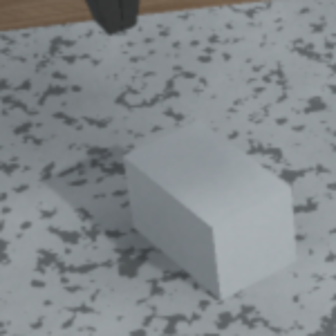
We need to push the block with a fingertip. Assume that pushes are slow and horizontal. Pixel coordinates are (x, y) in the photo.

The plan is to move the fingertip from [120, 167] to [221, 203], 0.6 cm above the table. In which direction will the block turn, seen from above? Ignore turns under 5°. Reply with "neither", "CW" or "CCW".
CW
